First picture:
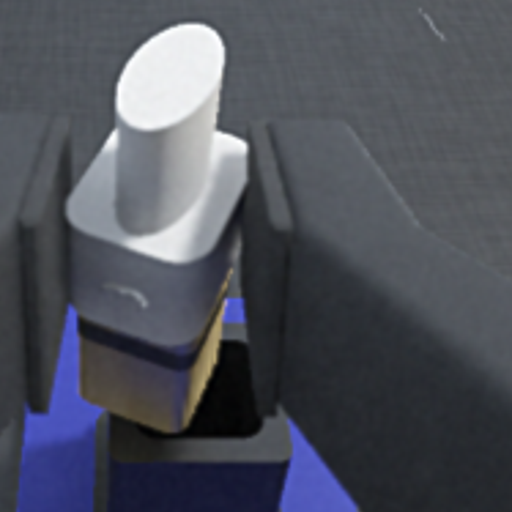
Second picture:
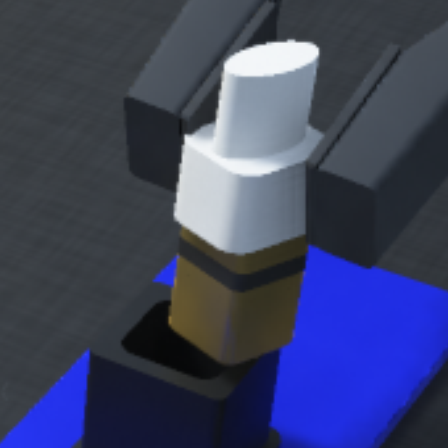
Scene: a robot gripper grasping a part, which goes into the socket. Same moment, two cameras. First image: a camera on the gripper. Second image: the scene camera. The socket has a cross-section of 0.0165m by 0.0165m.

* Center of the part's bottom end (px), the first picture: (148, 375)
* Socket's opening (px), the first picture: (197, 386)
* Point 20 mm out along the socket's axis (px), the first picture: (209, 280)
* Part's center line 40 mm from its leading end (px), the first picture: (166, 141)
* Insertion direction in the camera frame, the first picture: [-0.08, 0.73, 0.67]
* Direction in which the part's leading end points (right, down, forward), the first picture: [-0.09, 0.68, 0.72]
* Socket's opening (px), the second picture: (186, 338)
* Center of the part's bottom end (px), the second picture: (229, 333)
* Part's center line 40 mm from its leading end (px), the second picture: (264, 108)
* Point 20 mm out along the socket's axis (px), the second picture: (198, 235)
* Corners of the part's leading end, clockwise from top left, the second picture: (165, 324), (233, 300), (294, 342), (226, 367)
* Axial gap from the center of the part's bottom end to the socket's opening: 3.3 mm
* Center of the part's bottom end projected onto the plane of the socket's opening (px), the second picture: (227, 350)
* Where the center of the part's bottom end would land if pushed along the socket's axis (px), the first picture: (147, 391)
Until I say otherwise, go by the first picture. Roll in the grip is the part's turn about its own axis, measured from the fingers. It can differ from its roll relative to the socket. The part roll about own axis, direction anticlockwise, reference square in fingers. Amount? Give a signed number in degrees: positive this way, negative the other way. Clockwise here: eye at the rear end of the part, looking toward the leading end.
-21
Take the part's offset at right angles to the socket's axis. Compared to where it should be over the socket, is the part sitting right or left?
left
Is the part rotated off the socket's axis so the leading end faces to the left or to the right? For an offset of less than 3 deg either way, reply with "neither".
neither
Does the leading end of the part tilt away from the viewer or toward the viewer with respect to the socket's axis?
Away
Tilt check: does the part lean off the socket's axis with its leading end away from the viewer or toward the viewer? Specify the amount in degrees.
Away, 4 deg
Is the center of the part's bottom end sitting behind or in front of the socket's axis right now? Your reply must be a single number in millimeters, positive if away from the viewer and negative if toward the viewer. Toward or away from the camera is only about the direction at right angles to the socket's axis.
-1.5
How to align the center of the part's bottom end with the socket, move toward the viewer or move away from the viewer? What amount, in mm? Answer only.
Away, 1.5 mm
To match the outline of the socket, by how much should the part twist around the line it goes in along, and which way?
Anticlockwise, 23°.
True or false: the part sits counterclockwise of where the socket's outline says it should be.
False.
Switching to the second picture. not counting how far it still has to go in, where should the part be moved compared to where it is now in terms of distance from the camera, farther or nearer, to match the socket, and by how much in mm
farther, 1.7 mm
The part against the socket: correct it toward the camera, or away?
away
